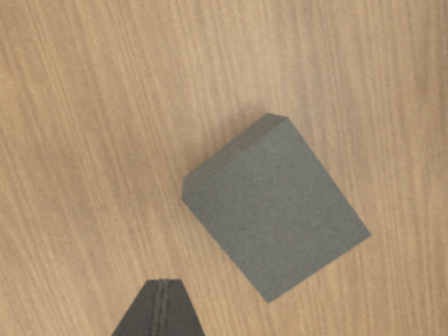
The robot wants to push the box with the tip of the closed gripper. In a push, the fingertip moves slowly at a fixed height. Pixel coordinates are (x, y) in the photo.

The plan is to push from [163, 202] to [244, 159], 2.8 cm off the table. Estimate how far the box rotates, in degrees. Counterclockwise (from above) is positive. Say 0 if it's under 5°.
-38
